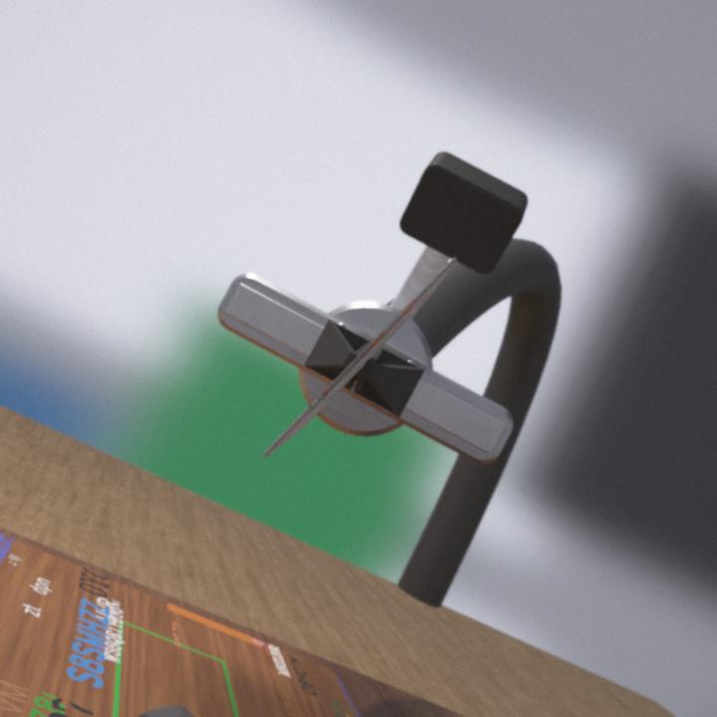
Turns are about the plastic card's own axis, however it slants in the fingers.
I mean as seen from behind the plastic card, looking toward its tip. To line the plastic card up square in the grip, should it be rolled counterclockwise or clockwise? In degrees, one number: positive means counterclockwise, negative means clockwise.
-16
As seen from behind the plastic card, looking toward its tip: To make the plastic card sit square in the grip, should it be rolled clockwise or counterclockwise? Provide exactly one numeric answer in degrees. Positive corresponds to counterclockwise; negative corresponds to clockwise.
-16
